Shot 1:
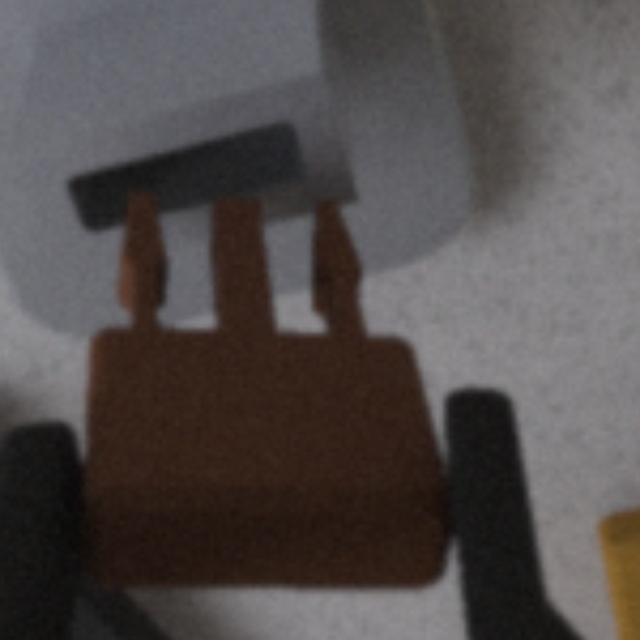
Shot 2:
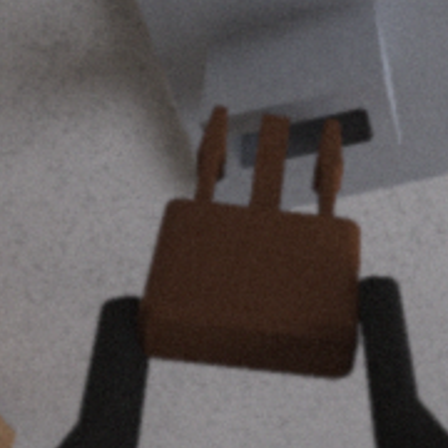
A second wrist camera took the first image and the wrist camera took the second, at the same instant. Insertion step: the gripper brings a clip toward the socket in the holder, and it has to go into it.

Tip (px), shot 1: (233, 223)
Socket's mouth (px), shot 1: (187, 178)
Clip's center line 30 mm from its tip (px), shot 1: (260, 457)
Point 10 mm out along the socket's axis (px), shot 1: (184, 245)
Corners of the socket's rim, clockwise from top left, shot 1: (62, 178), (292, 118), (310, 177), (85, 235)
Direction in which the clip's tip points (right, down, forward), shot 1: [-0.11, -0.55, 0.83]
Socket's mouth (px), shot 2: (301, 139)
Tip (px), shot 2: (274, 128)
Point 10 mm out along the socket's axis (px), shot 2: (302, 183)
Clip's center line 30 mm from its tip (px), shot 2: (254, 287)
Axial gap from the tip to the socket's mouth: 2.0 mm
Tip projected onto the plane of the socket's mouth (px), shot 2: (275, 119)
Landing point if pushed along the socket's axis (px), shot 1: (233, 210)

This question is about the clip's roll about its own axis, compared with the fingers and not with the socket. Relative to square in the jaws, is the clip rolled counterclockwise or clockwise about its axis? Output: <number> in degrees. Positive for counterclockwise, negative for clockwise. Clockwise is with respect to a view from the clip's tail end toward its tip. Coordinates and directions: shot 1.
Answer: -11

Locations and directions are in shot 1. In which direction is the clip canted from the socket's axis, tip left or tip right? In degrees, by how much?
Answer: Left, 3°

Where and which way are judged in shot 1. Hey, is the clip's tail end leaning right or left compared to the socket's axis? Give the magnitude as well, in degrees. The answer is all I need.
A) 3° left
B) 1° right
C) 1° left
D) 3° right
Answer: D

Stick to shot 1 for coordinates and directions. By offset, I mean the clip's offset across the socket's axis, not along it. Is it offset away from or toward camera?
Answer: Away

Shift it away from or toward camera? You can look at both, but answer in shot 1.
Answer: Toward

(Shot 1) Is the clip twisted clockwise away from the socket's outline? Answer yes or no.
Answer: Yes

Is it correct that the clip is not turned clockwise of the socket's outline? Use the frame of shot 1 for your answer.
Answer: No

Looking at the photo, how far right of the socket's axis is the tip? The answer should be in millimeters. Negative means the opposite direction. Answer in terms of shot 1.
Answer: +3.6

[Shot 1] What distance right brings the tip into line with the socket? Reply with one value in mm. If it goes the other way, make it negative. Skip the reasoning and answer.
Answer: -3.6

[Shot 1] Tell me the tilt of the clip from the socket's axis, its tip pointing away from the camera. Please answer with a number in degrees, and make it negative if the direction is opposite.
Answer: +1

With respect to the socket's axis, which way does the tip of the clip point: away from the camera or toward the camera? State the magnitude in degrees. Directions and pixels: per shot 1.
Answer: Away, 1°
